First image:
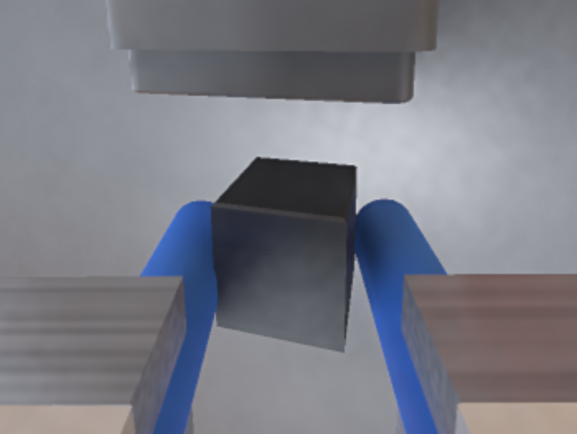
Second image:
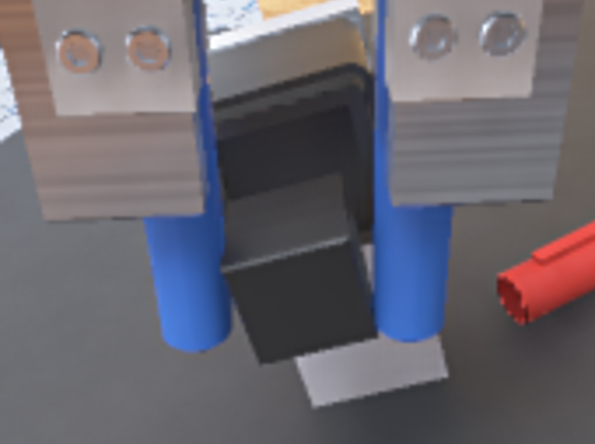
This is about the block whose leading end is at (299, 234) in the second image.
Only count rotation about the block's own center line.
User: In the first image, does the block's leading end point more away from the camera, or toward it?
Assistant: toward
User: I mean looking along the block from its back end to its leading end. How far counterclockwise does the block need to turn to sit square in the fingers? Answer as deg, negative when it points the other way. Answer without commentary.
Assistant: -14
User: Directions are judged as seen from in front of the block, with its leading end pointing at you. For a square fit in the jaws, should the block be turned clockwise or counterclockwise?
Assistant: counterclockwise
